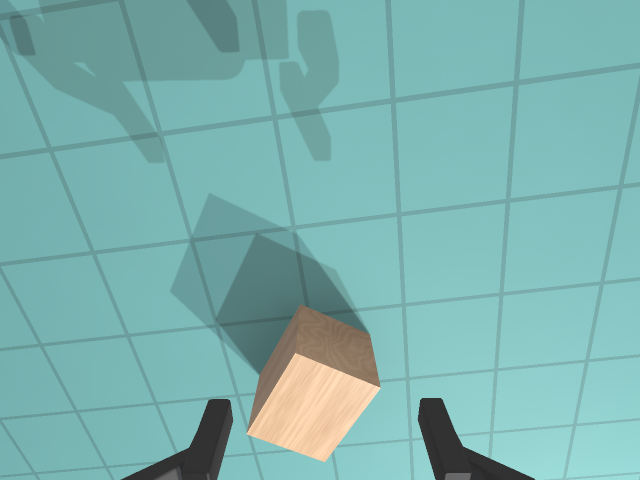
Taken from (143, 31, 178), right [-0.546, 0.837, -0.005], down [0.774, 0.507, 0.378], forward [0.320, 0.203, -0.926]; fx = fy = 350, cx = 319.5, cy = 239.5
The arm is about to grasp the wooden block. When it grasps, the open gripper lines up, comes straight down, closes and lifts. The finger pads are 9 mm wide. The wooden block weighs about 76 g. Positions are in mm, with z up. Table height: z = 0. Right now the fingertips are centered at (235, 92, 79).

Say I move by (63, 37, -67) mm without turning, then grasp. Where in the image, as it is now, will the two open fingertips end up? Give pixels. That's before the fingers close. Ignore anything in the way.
(263, 408) and (374, 407)

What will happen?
It slips out as the fingers close.

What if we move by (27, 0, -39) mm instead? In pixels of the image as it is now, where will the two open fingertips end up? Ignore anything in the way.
(225, 379) and (365, 378)

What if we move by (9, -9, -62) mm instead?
(236, 319) and (365, 318)

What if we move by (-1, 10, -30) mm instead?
(266, 364) and (418, 363)

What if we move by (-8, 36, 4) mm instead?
(322, 442) and (507, 441)

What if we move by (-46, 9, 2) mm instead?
(316, 341) and (525, 340)

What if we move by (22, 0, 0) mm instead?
(206, 444) and (383, 443)
